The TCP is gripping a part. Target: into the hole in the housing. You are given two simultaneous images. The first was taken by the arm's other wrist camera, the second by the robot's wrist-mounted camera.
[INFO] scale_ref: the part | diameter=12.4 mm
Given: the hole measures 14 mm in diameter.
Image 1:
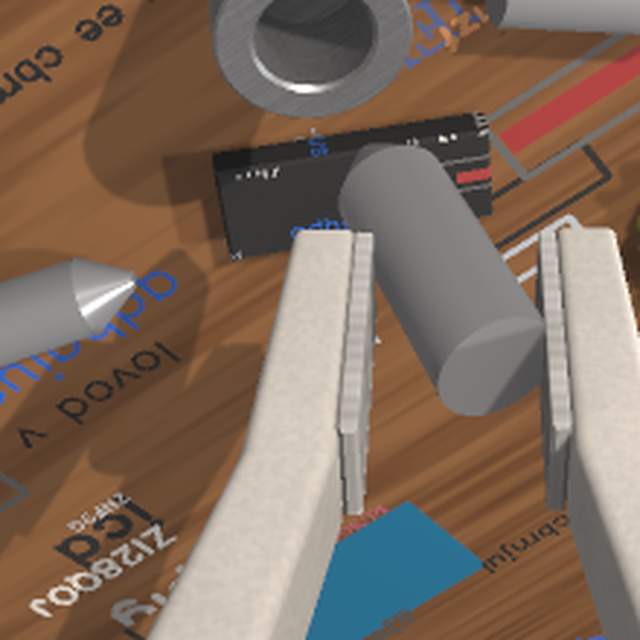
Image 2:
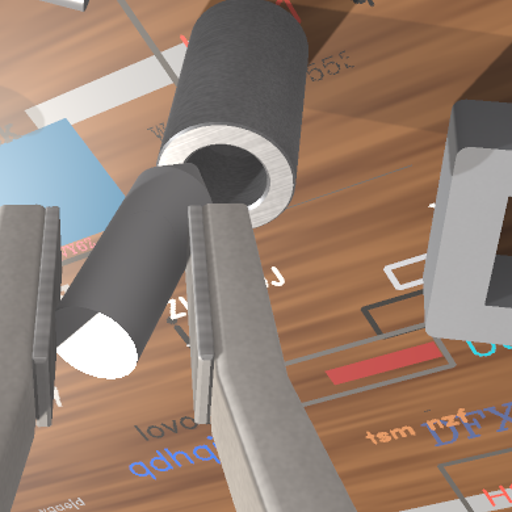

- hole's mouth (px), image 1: (314, 39)
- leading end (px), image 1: (369, 153)
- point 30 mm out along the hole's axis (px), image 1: (347, 202)
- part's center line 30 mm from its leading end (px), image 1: (471, 323)
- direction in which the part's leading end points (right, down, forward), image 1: [-0.44, -0.52, 0.74]
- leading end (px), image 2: (190, 169)
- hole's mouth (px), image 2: (224, 179)
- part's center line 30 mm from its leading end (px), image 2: (112, 307)
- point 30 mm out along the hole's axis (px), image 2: (200, 315)
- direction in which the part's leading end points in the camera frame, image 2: [0.34, -0.53, 0.78]
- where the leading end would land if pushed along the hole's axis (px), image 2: (199, 129)
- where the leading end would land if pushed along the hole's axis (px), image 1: (357, 102)
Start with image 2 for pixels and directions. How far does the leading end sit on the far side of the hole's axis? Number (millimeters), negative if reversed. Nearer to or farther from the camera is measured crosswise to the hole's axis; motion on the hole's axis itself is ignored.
-9.3
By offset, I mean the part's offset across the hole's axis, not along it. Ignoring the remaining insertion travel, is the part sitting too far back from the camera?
No.
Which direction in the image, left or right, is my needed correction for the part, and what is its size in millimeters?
Right, 5.6 mm
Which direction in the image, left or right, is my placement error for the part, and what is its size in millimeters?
Left, 5.6 mm
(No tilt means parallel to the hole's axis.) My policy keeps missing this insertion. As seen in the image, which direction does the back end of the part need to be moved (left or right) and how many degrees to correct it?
Right, 12 degrees
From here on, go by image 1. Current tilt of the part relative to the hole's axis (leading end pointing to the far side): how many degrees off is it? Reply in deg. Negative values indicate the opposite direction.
-1
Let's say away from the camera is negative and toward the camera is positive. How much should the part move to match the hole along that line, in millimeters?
+10.3 mm
